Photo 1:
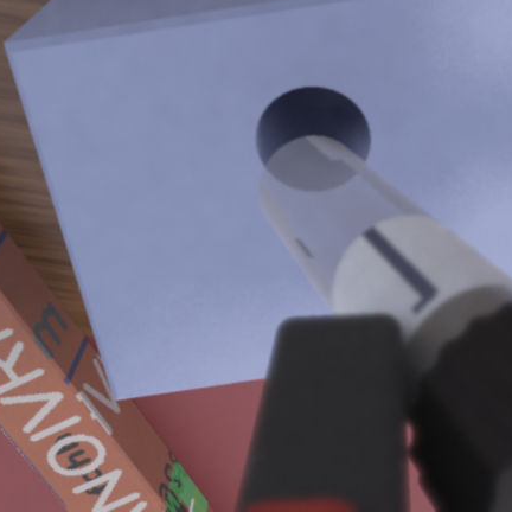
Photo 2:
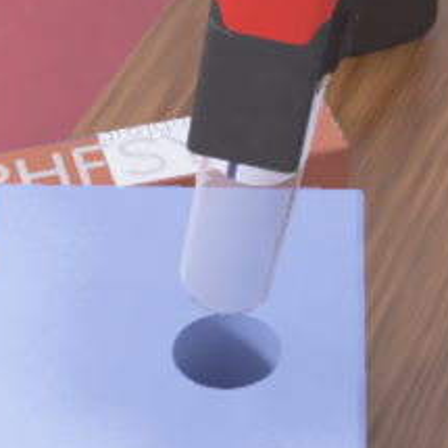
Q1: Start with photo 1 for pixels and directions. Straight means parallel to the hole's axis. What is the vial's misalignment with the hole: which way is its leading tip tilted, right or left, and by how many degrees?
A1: Left, 15 degrees
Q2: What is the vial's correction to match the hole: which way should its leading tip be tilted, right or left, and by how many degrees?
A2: Right, 15 degrees
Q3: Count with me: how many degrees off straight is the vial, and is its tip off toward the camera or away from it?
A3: 13 degrees, away from the camera.
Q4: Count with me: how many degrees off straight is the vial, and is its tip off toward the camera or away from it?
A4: 13 degrees, away from the camera.
